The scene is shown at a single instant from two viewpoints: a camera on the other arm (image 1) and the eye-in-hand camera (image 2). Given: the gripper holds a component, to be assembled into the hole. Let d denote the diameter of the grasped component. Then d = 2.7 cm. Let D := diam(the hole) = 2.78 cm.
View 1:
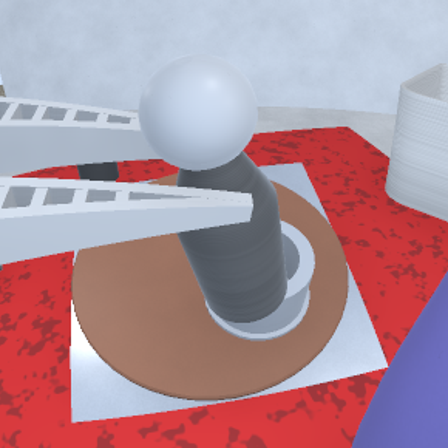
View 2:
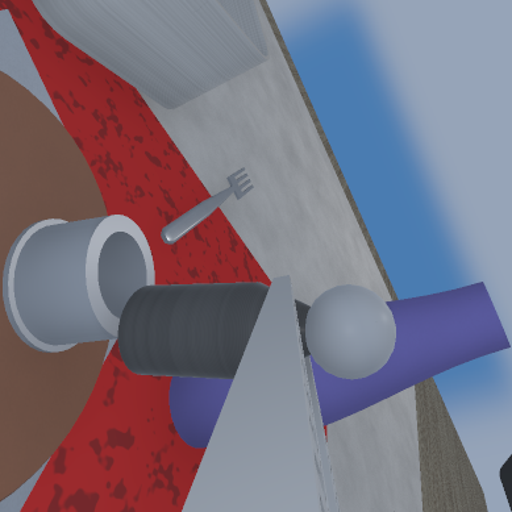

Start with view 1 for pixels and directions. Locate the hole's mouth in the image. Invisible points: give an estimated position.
x=261, y=255

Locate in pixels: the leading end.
x=245, y=286

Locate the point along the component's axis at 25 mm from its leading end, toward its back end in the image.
x=232, y=237

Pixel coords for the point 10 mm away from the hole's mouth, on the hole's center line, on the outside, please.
x=263, y=237

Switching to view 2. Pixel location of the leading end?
x=147, y=328

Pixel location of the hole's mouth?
x=124, y=274

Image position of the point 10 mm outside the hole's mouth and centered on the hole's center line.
x=153, y=270

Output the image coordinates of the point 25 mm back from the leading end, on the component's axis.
x=216, y=329

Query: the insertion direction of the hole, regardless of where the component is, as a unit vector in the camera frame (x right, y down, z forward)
[-0.97, 0.15, 0.17]

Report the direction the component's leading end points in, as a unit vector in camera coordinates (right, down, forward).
[-0.94, 0.09, 0.34]

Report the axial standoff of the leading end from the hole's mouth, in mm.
5

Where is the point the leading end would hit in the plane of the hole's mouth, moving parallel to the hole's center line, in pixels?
x=131, y=330

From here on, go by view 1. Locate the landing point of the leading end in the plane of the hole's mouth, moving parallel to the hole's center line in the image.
x=245, y=295

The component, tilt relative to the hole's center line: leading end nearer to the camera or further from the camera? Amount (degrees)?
1.4 degrees further

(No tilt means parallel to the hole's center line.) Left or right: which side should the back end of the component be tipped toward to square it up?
Right

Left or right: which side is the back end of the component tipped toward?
Left

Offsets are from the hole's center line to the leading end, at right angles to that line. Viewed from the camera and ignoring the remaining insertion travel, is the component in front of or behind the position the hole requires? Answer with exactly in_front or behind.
in_front

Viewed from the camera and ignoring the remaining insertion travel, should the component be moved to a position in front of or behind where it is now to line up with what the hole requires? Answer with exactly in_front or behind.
behind

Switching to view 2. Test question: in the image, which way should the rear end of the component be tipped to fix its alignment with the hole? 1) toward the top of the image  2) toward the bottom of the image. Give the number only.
1

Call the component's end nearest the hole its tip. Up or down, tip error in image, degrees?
Up 5.0°

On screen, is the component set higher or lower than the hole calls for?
lower

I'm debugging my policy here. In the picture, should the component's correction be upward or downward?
Upward
